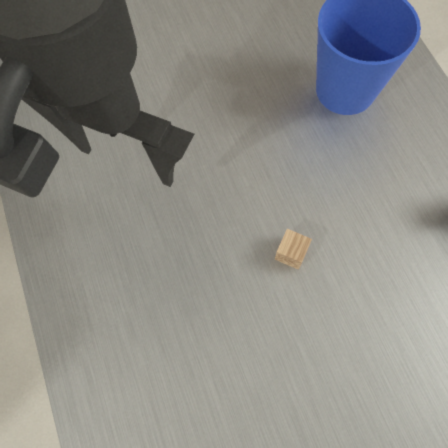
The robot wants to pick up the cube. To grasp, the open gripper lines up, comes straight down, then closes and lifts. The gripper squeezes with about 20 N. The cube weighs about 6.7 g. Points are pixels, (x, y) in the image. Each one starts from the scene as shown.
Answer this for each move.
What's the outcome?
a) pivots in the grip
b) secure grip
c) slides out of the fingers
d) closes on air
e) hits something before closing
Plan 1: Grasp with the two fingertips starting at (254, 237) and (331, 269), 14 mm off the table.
b
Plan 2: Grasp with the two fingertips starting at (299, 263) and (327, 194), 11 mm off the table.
e
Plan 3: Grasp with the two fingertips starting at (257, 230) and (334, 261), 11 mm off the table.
b
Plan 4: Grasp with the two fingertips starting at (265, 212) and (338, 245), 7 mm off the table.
d
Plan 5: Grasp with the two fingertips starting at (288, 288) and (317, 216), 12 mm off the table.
b
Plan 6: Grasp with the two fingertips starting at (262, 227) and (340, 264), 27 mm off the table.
d
